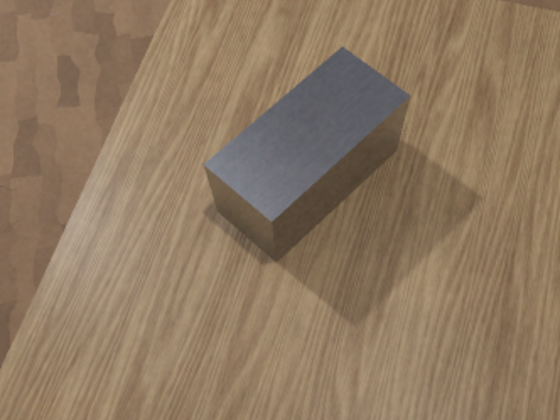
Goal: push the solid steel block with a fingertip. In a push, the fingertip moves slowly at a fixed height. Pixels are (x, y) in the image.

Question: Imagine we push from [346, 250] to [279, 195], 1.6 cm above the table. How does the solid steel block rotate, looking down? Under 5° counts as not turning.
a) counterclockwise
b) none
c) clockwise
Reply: c

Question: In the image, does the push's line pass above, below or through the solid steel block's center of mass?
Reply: Below it

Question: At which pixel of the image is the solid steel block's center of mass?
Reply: [308, 156]
